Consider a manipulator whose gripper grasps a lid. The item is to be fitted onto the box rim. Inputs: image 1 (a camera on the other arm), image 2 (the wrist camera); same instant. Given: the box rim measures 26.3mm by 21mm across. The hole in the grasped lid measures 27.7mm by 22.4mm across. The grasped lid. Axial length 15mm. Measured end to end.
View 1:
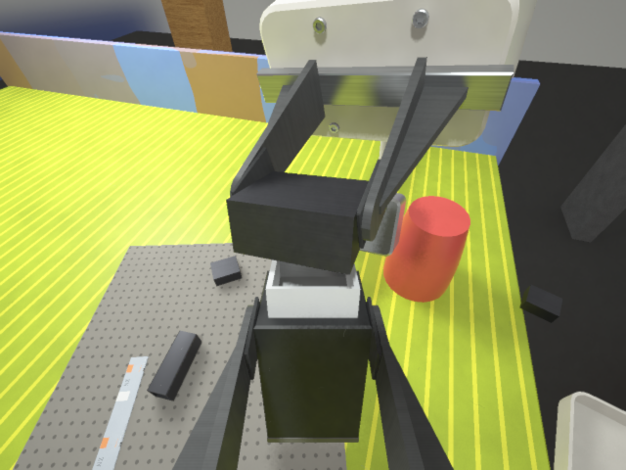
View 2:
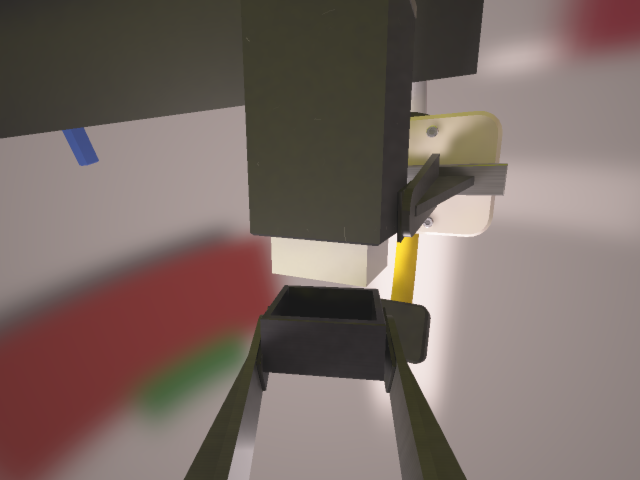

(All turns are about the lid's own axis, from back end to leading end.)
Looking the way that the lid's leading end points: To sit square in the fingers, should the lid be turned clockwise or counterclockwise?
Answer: Clockwise
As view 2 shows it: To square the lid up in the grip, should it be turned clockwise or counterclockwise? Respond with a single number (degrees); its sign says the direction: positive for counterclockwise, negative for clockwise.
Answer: 6
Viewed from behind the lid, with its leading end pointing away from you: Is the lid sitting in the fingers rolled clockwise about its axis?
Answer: No
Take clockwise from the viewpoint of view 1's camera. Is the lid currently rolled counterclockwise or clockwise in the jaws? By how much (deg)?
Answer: 6° counterclockwise
